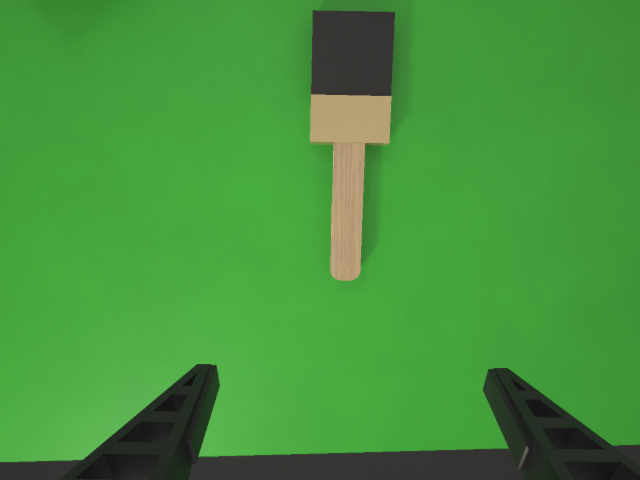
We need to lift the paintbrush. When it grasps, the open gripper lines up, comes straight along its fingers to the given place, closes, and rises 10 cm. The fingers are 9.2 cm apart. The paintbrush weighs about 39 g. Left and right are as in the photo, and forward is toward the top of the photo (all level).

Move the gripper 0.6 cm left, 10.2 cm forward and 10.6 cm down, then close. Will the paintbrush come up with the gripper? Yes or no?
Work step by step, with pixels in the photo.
Open fingertips: (251, 123) and (408, 124)
Their height above the table: 0.8 cm
Way in: clear.
The fingers overlap it by 0.7 cm from their tips.
Width at the pads: 4.5 cm
Once gripped, the pads press on it head-on.
Weight: about 39 g
Center of mass: (349, 130)
The pads can hold that.
Answer: Yes
